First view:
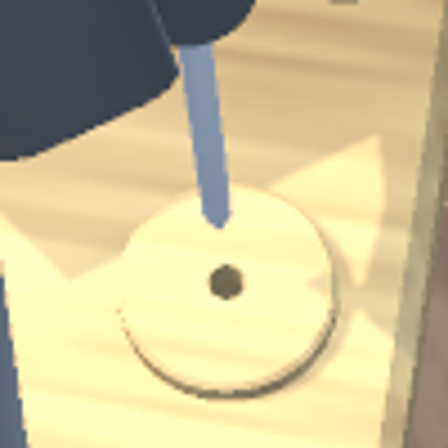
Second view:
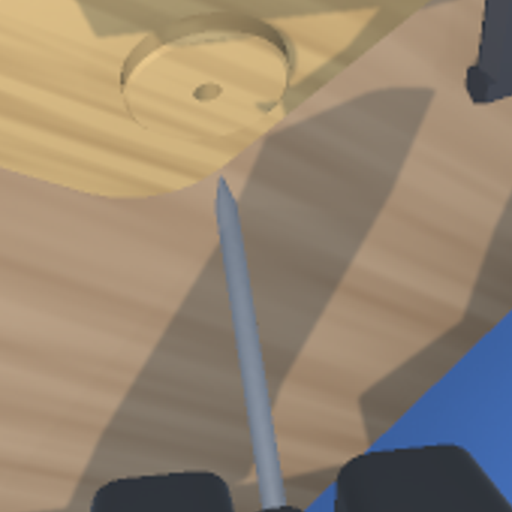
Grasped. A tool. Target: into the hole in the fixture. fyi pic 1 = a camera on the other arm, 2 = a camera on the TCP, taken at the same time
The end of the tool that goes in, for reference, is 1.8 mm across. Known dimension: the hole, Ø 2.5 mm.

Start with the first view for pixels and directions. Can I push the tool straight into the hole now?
Yes. It's lined up and straight, so guide it straight in.
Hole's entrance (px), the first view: [226, 282]
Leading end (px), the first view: [219, 229]
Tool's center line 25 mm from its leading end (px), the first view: [194, 43]
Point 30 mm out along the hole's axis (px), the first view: [199, 76]
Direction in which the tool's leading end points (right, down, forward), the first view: [0.10, 0.52, 0.85]
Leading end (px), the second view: [221, 177]
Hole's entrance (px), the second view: [207, 92]
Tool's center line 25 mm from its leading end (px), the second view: [265, 454]
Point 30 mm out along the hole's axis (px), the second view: [258, 407]
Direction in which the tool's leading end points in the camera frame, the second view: [-0.10, -0.92, 0.38]
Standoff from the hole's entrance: 9 mm
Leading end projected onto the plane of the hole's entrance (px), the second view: [207, 92]
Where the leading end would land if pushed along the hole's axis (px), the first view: [226, 281]

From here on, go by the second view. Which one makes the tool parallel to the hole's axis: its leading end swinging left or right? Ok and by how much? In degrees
0 deg
